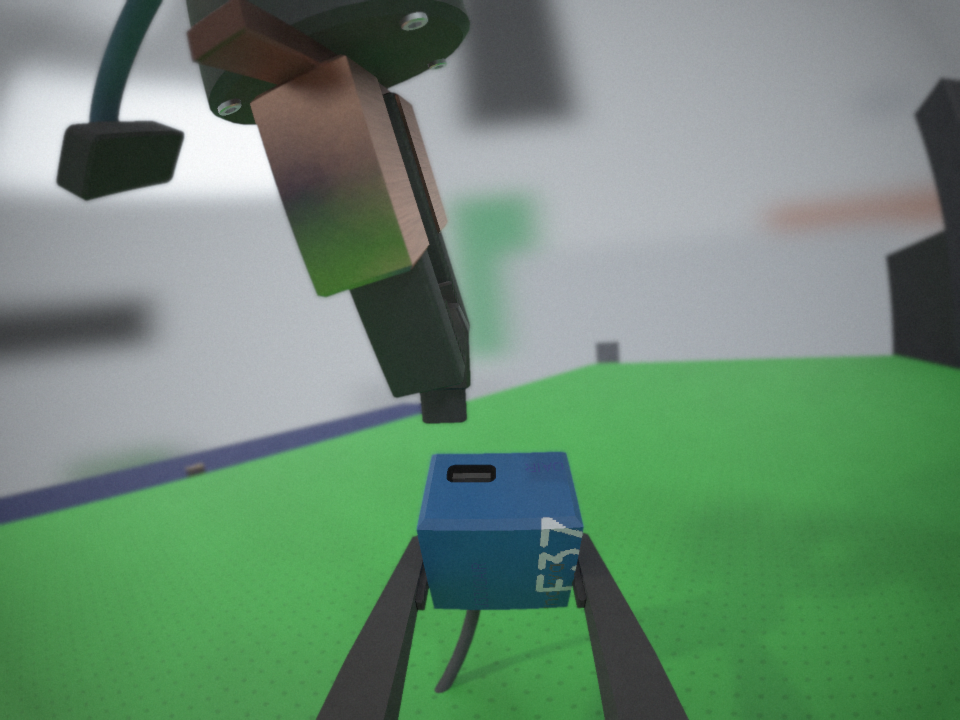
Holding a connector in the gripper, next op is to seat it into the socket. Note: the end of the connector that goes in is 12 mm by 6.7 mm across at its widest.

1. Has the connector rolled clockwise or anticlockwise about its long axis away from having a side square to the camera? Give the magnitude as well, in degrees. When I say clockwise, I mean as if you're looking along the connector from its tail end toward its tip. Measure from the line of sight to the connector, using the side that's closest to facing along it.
Clockwise, 5°

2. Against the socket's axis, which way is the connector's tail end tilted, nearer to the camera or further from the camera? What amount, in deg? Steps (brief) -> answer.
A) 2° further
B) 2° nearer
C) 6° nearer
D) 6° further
If it were straight, the connector would be seen about 58° from end-on
It's seen about 64° from end-on
Its tail end leans 64 - 58 = 6° further from the camera, so its tip points nearer to the camera
Answer: D

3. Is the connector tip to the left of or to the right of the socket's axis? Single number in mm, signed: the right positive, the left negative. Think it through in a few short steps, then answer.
Tip at x=444, y=418, socket at x=471, y=473
Gap along the axis ≈ 9.3 mm
Pushed straight in, it lands at x=447, y=446
Its miss has a component of 21.3 px to the left
Scale that way ≈ 3.76 px/mm
Offset = 21.3 / 3.76 = 5.7 mm
Answer: -5.7

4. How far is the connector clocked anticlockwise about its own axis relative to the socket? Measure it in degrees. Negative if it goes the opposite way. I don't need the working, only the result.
4

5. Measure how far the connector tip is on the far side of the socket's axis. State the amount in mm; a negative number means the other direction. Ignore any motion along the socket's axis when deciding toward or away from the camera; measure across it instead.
12.4

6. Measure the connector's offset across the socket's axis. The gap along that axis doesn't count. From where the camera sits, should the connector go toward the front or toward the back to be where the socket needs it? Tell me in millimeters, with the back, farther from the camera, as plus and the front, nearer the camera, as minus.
-12.4 mm
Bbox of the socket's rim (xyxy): [445, 464, 496, 482]
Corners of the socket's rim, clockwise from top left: x=448, y=464, x=496, y=464, x=496, y=482, x=445, y=482
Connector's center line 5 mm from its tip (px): x=443, y=401
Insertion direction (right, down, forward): [0.03, 0.90, 0.44]
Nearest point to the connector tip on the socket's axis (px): x=469, y=443
